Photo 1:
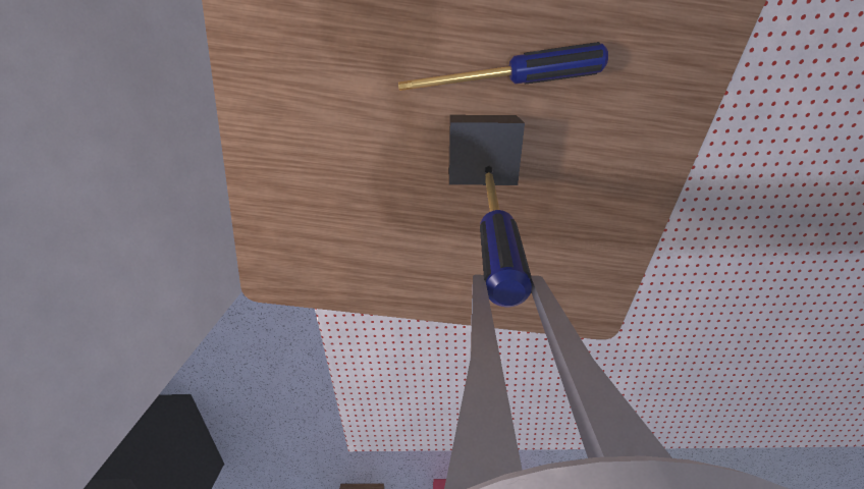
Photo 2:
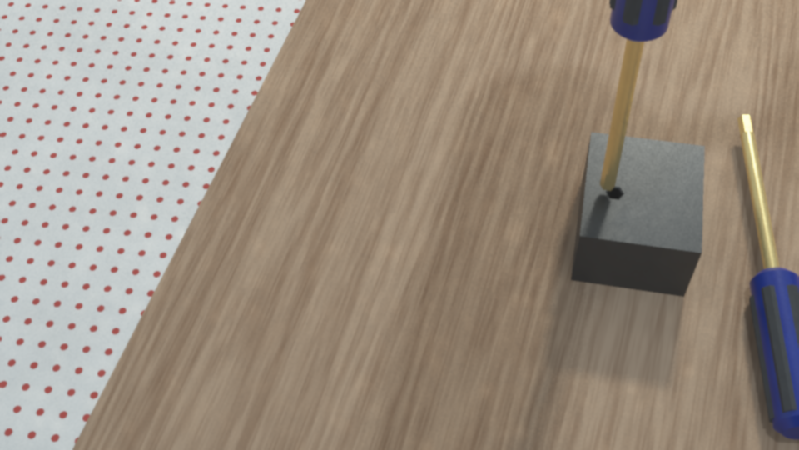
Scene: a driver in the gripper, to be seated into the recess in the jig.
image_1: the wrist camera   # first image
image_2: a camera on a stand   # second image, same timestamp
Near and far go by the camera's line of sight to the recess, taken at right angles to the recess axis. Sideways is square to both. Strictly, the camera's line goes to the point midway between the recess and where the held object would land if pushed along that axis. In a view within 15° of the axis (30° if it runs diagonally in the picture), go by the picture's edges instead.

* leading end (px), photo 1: (488, 176)
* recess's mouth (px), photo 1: (488, 170)
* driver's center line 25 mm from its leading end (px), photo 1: (490, 187)
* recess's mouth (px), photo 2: (614, 192)
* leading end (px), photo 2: (607, 185)
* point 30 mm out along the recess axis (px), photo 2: (626, 146)
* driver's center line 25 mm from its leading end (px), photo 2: (615, 144)
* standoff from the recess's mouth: 4 mm
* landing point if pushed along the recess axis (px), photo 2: (606, 191)
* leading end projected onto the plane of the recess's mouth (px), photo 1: (488, 174)

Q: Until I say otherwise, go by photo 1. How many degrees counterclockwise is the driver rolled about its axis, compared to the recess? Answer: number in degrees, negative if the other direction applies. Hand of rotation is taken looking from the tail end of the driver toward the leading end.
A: 0

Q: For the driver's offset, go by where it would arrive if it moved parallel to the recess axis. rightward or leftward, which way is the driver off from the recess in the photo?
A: leftward

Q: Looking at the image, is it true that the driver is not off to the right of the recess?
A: Yes

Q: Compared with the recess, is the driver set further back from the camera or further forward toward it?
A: Further back

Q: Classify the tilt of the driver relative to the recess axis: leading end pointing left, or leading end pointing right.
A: right

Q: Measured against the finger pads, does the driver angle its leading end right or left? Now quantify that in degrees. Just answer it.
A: 3 degrees right

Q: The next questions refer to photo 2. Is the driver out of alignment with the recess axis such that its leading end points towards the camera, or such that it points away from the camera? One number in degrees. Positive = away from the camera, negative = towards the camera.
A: -3

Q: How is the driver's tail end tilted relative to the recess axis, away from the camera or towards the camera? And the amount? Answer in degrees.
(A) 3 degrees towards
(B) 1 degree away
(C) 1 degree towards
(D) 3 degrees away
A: D
